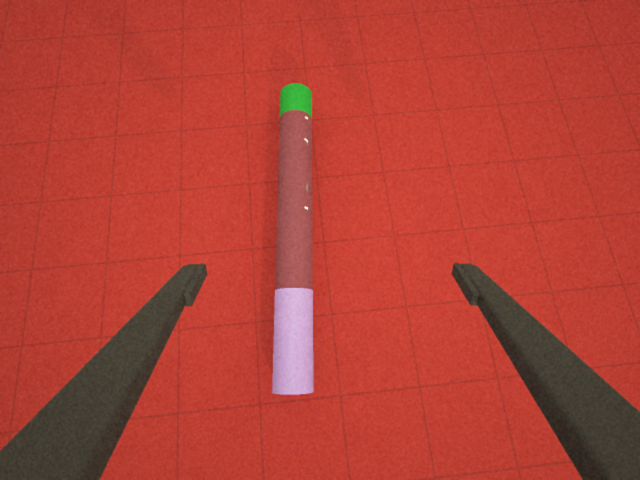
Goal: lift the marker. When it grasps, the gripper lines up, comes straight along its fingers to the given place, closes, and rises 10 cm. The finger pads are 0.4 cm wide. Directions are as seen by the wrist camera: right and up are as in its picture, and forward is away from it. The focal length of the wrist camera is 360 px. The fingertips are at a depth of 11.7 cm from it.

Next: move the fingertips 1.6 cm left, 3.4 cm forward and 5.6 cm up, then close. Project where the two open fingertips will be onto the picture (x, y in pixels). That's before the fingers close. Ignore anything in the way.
(194, 127) and (385, 128)

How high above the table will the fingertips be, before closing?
3.0 cm

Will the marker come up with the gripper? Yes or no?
No
